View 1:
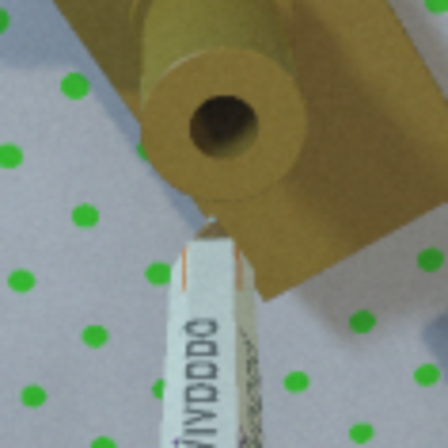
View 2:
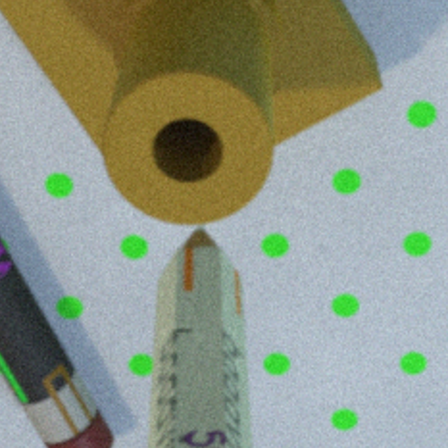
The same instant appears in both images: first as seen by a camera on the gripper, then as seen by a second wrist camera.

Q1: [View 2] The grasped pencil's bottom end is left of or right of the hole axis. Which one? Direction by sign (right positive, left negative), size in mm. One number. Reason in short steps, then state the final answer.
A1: Leading end at [199, 229], hole at [187, 150]
Gap along the axis ≈ 22.9 mm
Pushed straight in, it lands at [207, 142]
Its miss has a component of 18.6 px right
Scale that way ≈ 7.7 px/mm
Offset = 18.6 / 7.7 = 2.4 mm
Final answer: 2.4
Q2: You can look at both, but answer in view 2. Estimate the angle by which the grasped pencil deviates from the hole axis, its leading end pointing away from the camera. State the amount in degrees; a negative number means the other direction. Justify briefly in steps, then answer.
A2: If it were straight, the grasped pencil would be seen about 29° from end-on
It's seen about 29° from end-on
Its tail end leans 29 - 29 = 0°
Final answer: 0
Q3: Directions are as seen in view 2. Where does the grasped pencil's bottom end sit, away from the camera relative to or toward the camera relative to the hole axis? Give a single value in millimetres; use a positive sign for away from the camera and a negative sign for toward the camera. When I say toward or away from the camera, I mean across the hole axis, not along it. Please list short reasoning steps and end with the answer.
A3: View 2: leading end at [199, 229], hole at [187, 150]
View 1: leading end at [212, 220], hole at [224, 127]
Let g be the gap along the axis, d the offset away from view 2's camera, and s the offset to the right in view 2
s ≈ 2.4 mm
In view 2 it looks 8.7 mm out along the axis: 0.44 g + 0.9 d - 0.02 s = 8.7
In view 1 it looks 10.4 mm out along the axis: 0.42 g - 0.89 d - 0.18 s = 10.4
Solving: g = 22.8 mm, d = -1.4 mm
Final answer: -1.4
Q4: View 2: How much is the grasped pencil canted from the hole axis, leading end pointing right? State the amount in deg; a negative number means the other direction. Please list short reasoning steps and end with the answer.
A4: Leading end at [199, 229]
30 mm back along its center line: [199, 389]
If it were straight, that would be at [186, 392]
The difference has a component of 12.8 px right
At about 11.01 px/mm, that's 12.8 / 11.01 = 1.2 mm
Its tail end leans asin(1.2 / 30) = 2° that way, so its leading end points left
Final answer: -2
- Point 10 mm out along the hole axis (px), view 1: [228, 161]
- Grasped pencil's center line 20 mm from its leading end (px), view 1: [212, 319]
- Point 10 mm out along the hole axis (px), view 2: [183, 186]
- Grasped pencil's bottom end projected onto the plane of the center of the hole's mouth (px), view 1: [205, 136]
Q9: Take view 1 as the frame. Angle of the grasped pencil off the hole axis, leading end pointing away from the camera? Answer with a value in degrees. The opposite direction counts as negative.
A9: 0
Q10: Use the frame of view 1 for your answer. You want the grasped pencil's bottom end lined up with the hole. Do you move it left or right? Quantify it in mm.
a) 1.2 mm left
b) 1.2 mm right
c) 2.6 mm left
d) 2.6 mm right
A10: d
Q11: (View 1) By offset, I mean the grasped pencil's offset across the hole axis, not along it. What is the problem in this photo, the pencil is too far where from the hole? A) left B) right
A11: A
